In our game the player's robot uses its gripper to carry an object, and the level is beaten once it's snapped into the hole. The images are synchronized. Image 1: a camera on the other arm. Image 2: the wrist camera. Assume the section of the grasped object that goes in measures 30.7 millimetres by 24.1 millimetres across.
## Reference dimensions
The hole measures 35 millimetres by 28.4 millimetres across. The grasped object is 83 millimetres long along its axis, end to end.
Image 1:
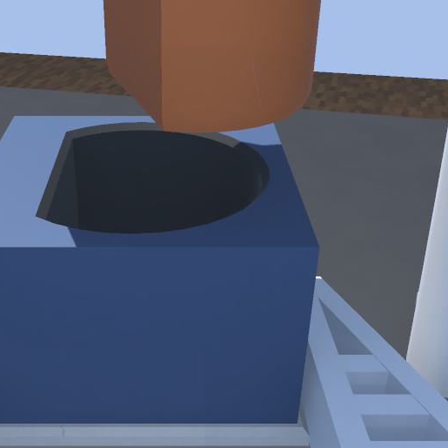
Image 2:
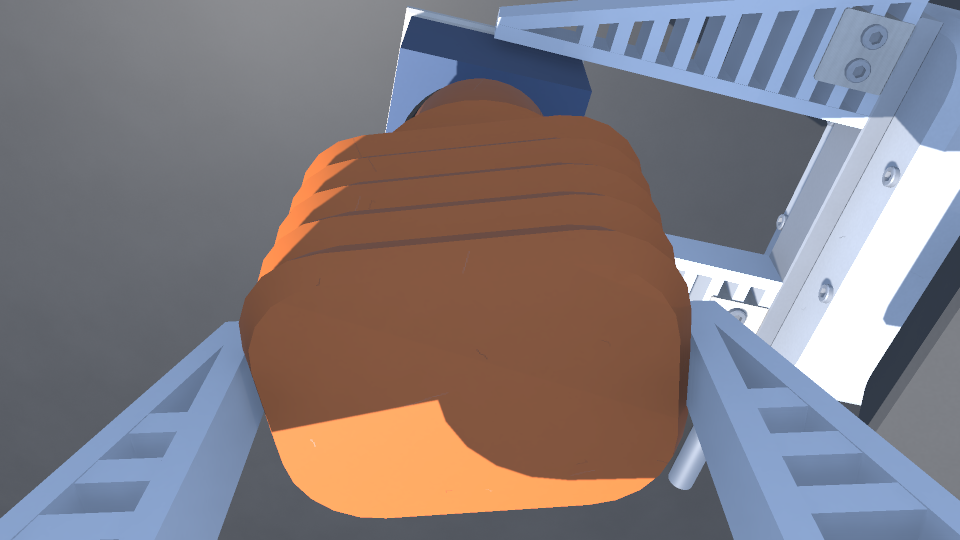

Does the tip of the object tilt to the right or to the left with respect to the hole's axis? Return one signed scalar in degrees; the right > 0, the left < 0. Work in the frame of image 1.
0
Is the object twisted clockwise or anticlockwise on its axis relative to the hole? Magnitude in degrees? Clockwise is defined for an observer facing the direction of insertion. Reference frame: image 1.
anticlockwise, 19°
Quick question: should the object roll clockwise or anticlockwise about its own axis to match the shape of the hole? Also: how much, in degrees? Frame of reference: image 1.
clockwise, 19°
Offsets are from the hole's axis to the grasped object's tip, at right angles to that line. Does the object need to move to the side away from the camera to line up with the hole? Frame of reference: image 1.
No
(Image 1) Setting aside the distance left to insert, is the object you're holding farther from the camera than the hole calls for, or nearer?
Farther
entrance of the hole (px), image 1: [137, 168]
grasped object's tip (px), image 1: [194, 92]
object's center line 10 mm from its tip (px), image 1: [195, 15]
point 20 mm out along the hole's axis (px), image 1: [133, 22]
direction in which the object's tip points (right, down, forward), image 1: [0.00, 0.87, 0.50]
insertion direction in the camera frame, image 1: [0.00, 0.87, 0.50]
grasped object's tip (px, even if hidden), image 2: [479, 145]
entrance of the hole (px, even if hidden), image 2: [475, 158]
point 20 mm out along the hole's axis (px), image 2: [474, 197]
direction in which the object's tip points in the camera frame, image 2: [0.01, -0.53, 0.85]
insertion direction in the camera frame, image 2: [0.01, -0.53, 0.85]
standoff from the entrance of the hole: 11 mm
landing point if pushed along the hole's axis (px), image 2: [480, 127]
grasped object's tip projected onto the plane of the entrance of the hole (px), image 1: [192, 166]
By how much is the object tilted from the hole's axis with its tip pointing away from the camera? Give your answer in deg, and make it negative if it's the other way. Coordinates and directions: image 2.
0
